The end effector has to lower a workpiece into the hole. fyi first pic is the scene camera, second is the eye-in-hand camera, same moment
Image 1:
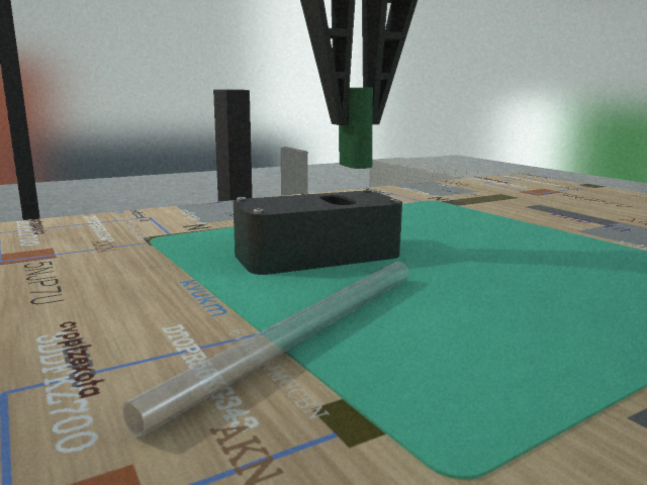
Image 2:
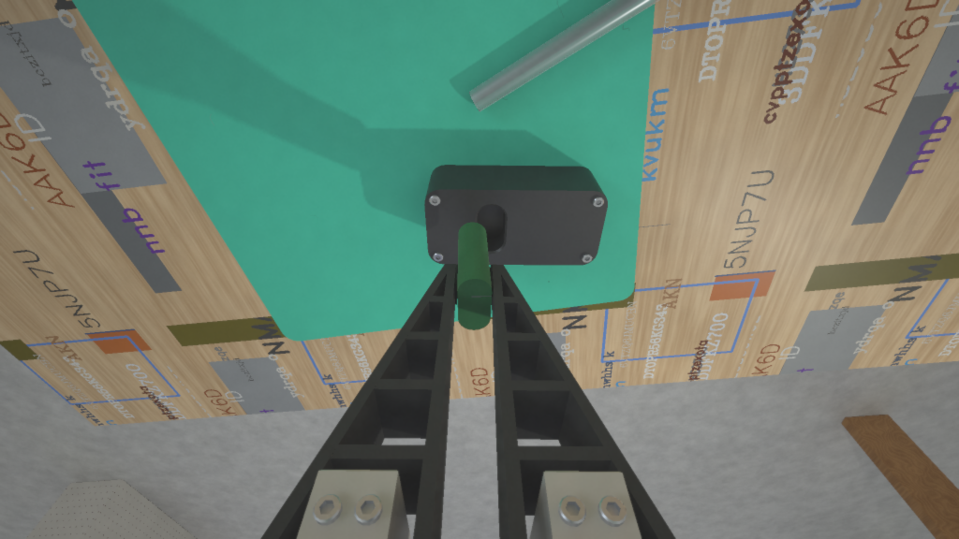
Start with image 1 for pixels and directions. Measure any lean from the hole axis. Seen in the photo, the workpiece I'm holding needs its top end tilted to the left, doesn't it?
No

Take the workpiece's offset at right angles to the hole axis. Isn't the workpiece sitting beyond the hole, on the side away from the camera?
Yes

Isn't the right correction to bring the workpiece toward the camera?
Yes

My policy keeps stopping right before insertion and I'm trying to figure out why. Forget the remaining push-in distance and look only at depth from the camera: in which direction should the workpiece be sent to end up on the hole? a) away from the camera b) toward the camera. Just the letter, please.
b

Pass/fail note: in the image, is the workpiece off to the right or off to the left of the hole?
Off to the right

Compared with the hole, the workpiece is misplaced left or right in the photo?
Right

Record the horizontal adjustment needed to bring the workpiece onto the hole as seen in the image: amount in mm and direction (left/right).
9.6 mm left
